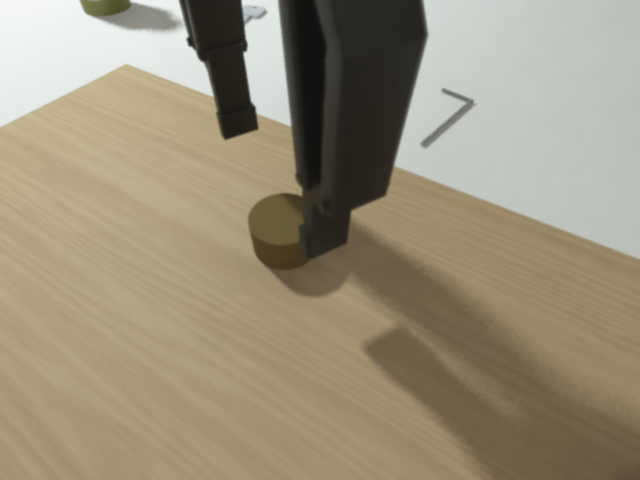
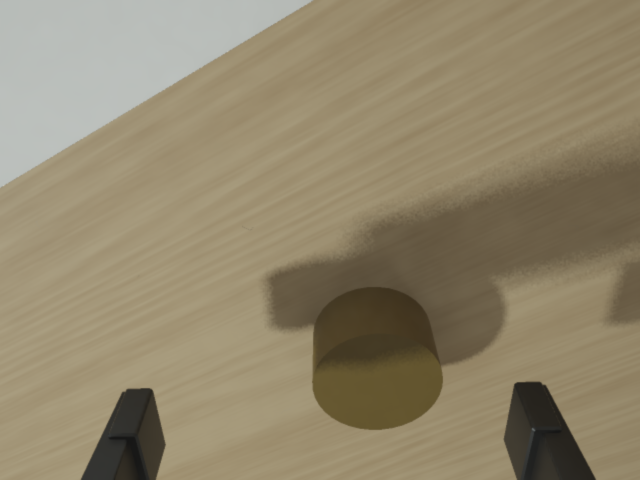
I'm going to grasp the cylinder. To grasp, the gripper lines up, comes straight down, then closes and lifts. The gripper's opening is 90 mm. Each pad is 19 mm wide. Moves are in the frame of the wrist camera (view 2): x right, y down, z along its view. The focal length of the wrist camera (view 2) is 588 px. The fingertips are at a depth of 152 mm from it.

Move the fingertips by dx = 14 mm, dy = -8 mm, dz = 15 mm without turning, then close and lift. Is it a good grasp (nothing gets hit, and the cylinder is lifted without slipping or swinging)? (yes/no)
yes

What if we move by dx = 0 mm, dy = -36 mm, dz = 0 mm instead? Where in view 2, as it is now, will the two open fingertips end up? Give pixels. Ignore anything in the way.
[160, 278] and [508, 271]

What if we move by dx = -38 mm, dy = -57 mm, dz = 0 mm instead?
[15, 198] and [361, 191]

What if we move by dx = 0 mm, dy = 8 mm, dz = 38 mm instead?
[192, 407] and [470, 403]
